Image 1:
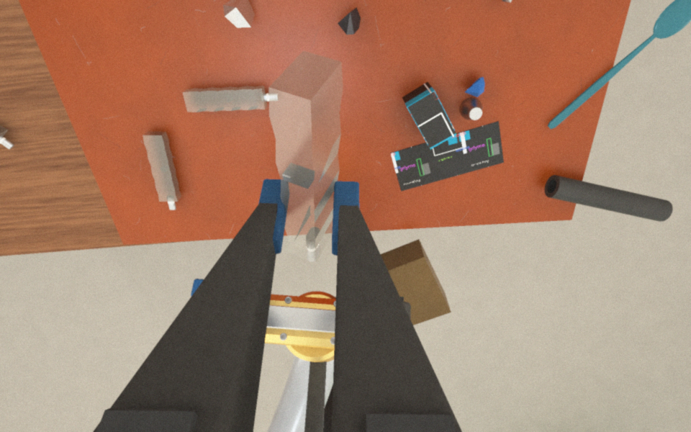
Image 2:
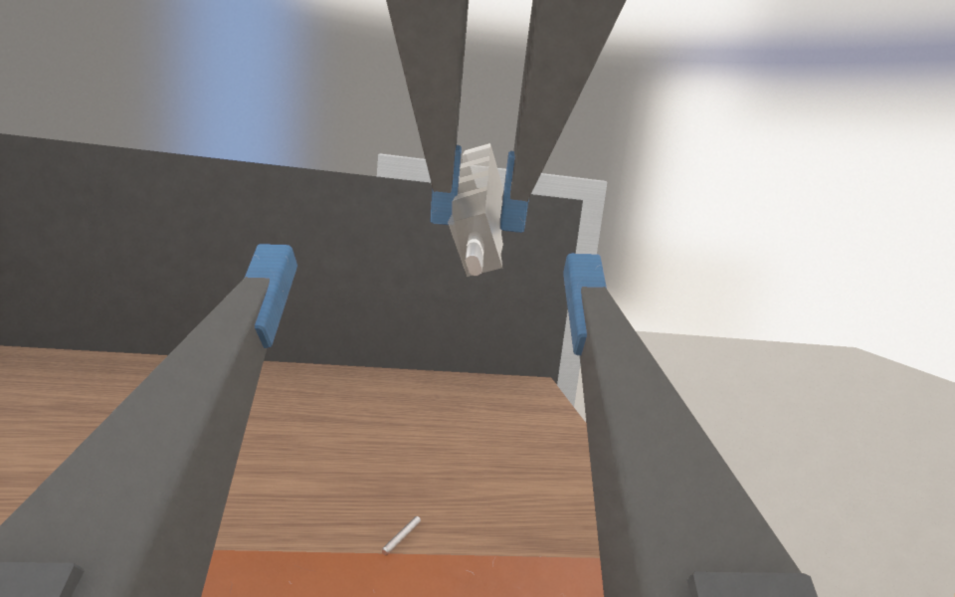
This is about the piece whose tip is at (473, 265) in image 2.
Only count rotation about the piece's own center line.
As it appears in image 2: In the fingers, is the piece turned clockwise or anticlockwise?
Anticlockwise
